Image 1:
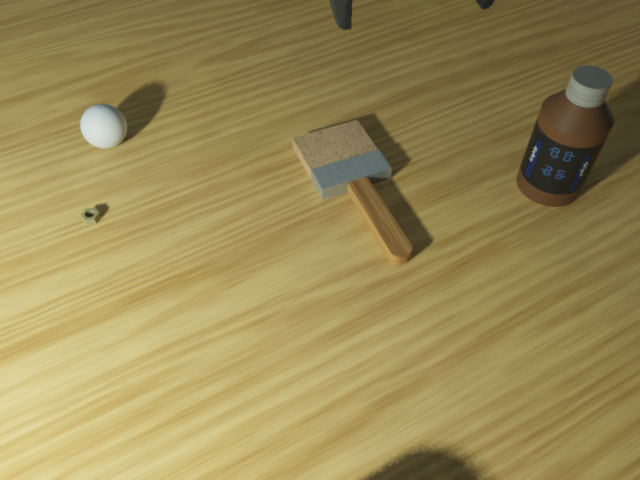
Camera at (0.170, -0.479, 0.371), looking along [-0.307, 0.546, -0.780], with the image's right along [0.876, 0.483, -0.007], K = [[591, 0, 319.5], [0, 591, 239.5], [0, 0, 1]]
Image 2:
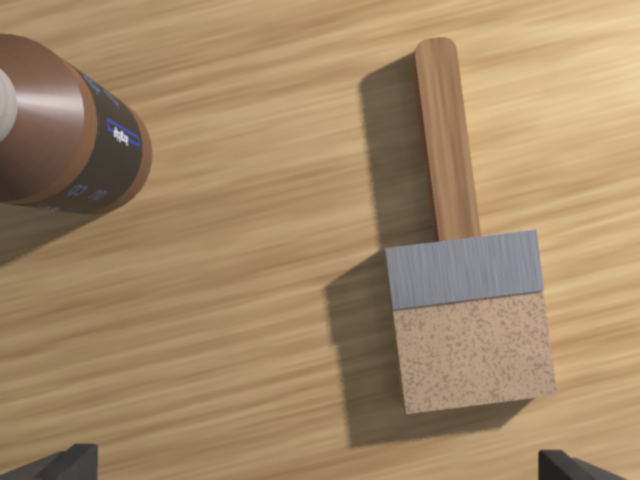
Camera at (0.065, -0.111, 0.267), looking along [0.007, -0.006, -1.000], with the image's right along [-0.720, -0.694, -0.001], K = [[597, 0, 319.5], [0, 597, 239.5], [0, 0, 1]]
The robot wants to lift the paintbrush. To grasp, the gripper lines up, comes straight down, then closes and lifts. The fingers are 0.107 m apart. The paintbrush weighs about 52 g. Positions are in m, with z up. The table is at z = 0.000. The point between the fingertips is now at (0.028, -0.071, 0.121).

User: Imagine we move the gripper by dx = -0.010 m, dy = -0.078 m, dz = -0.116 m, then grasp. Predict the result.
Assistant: It's held firmly, and lifts cleanly.

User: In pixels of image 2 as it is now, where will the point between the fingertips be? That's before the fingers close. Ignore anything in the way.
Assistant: (460, 259)

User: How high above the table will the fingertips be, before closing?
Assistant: 0.005 m

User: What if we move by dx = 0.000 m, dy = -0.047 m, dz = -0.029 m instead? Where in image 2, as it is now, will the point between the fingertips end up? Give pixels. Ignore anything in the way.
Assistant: (430, 319)

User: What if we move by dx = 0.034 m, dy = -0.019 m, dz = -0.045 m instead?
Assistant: (284, 300)

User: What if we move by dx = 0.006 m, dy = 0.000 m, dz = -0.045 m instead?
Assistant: (304, 405)

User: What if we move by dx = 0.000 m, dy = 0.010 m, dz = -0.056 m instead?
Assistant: (297, 430)

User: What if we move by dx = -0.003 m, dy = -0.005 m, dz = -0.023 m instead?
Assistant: (336, 436)

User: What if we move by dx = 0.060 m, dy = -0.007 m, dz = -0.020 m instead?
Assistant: (181, 275)
